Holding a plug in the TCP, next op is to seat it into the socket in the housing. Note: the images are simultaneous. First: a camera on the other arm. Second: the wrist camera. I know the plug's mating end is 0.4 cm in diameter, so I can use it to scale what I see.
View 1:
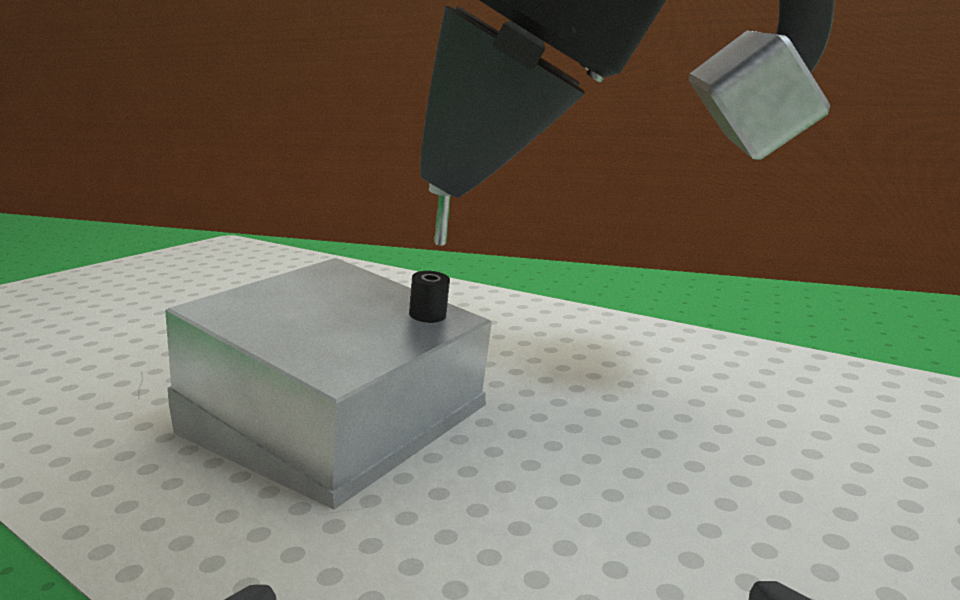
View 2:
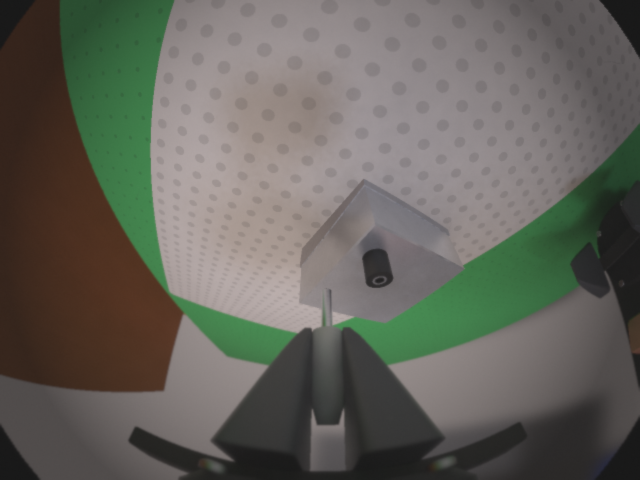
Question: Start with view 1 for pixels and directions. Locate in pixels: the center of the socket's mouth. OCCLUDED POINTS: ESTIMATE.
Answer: [431, 277]
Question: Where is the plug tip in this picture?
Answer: [440, 244]
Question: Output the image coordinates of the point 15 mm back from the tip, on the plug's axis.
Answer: [444, 200]
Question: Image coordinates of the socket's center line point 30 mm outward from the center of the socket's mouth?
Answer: [439, 181]
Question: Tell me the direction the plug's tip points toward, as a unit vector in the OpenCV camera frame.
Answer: [-0.11, 0.91, 0.40]
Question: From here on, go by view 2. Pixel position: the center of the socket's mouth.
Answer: [379, 280]
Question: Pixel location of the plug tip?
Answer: [326, 290]
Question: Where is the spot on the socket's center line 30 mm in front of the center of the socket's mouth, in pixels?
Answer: [391, 349]
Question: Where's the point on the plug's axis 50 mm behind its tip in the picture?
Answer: [327, 421]
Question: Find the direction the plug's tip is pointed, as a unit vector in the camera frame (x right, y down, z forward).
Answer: [0.01, -0.70, 0.72]
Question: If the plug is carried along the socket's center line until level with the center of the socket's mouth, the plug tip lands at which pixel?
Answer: [326, 282]
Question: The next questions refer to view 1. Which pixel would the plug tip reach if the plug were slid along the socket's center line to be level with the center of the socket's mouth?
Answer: [439, 253]
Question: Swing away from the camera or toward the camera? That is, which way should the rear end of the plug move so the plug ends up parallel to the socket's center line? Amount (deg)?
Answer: 0°
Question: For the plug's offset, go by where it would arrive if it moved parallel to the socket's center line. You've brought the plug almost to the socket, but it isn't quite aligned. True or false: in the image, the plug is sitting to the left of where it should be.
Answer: False
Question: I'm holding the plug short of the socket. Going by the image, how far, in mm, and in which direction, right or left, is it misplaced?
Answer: 1.8 mm, right
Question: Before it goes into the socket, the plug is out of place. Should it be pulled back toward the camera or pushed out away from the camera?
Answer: Pulled back
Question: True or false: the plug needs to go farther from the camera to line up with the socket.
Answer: False
